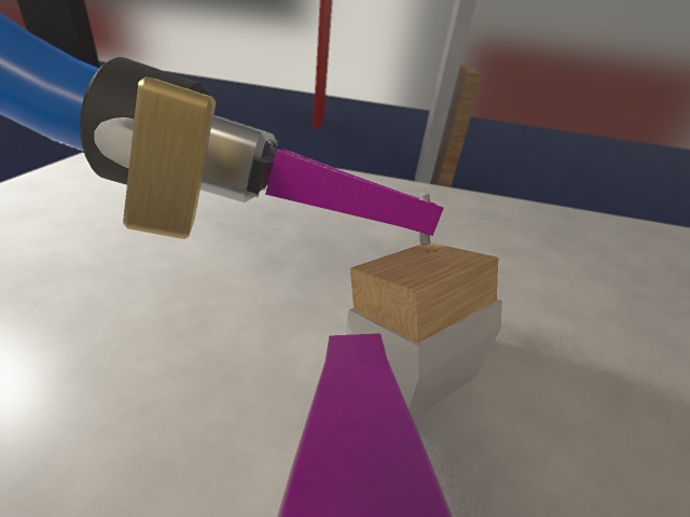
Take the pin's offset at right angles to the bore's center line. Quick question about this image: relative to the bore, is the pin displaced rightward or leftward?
It's displaced leftward.
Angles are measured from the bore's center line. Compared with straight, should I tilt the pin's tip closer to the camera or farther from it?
Farther from the camera.
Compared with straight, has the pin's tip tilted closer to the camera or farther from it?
Closer to the camera.
